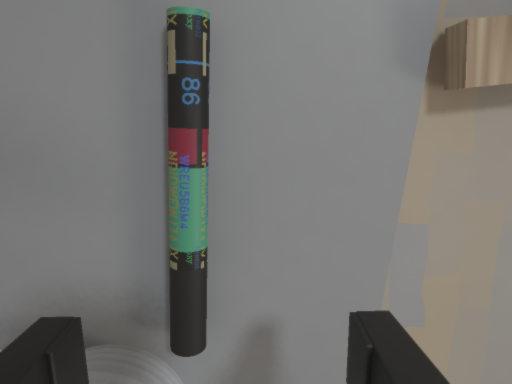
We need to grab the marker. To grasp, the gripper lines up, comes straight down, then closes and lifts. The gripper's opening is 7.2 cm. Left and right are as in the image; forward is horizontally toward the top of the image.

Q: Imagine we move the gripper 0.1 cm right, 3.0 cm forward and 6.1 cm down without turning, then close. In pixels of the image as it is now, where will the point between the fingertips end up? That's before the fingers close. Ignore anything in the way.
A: (229, 195)

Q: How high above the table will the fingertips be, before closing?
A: 0.5 cm

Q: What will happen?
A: It's held firmly, and lifts cleanly.
